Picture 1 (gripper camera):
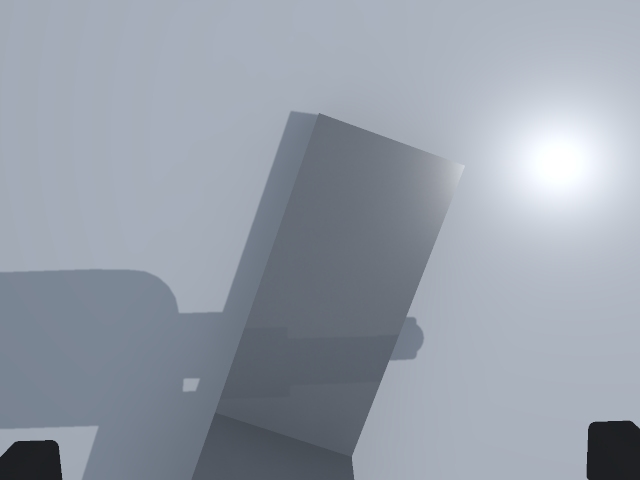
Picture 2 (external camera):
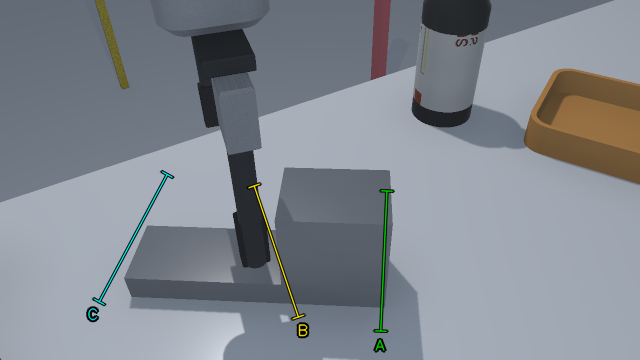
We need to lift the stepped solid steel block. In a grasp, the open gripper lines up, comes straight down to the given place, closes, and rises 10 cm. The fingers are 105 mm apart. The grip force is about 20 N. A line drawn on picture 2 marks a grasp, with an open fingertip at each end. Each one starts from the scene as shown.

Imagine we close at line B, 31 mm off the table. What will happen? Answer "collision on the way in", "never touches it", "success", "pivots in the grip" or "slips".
slips

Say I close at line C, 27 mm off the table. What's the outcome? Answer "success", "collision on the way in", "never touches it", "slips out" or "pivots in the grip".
never touches it
